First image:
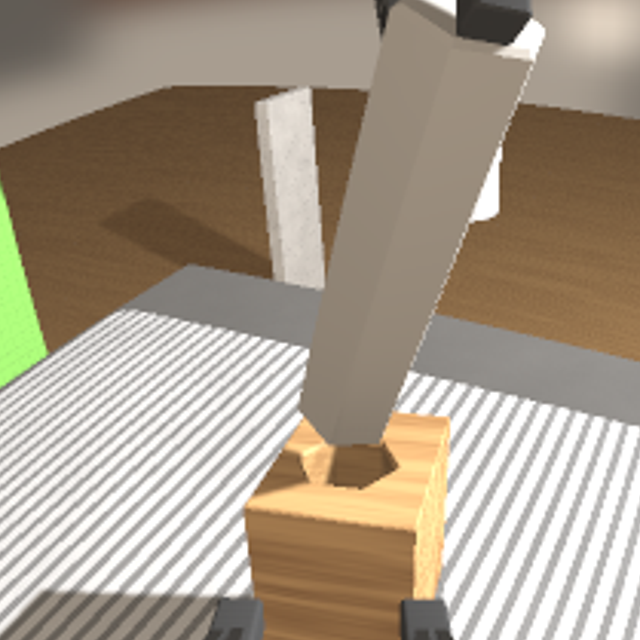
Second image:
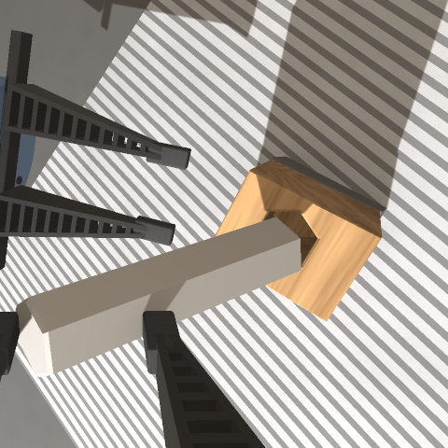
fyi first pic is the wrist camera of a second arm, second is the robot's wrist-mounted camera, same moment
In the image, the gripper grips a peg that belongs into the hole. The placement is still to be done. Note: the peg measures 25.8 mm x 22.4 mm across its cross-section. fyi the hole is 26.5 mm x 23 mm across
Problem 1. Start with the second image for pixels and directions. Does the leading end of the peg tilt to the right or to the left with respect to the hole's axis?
right

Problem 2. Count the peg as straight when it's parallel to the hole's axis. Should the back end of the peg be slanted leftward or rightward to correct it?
It should be slanted rightward.

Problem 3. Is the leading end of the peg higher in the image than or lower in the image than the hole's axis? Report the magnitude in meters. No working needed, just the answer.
lower, 0.0001 m

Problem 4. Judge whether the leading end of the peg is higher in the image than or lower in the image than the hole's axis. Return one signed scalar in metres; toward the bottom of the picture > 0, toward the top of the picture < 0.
0.0001

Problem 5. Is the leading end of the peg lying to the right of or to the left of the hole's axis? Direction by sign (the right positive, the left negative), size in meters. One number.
0.0002

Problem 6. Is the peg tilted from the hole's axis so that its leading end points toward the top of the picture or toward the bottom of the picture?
up

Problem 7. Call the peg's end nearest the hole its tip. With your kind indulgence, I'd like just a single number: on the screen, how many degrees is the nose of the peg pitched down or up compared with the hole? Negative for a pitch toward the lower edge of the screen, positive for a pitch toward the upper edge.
+6°
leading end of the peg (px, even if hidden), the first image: (346, 409)
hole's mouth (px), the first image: (347, 461)
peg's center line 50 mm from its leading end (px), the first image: (389, 273)
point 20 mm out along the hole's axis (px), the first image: (345, 393)
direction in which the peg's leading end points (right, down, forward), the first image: [-0.19, 0.55, 0.81]
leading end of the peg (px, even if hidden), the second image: (278, 247)
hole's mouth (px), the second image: (284, 238)
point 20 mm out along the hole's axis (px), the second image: (276, 249)
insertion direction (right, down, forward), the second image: [0.47, -0.13, 0.87]
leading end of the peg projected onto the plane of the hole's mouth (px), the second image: (284, 238)
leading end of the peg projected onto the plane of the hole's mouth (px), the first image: (347, 460)
